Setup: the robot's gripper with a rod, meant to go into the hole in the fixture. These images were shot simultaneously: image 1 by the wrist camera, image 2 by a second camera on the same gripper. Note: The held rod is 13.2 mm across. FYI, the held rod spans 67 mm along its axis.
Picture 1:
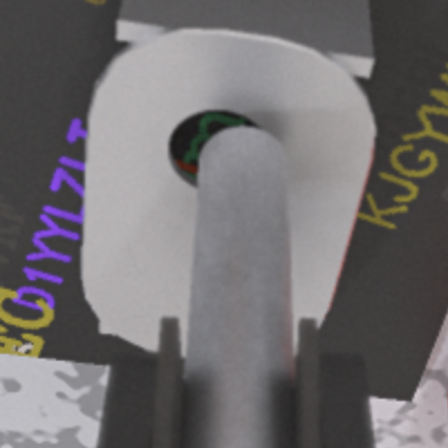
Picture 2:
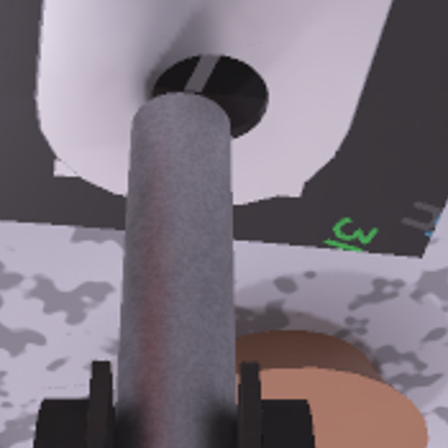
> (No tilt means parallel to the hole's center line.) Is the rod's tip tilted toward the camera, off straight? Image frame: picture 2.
Yes.
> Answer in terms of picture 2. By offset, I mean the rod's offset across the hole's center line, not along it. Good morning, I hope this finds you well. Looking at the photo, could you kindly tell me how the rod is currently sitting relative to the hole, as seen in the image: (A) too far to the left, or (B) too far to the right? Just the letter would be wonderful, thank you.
A
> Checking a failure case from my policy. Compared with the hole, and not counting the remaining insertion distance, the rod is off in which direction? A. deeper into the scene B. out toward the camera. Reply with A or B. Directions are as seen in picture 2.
A
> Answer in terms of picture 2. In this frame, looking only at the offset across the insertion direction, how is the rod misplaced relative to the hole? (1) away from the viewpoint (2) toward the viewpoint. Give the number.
1
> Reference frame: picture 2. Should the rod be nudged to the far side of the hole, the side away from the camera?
No
